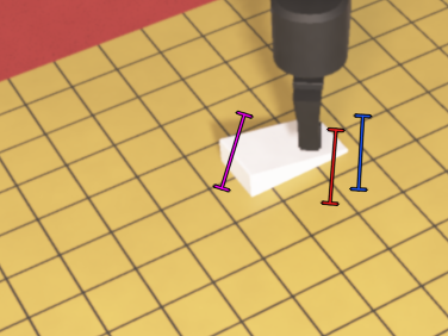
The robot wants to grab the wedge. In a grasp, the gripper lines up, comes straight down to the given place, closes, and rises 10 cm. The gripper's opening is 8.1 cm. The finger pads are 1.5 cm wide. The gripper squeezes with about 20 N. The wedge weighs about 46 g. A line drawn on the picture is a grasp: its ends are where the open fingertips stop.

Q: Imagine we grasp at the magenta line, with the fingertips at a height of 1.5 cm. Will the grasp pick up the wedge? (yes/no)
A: no
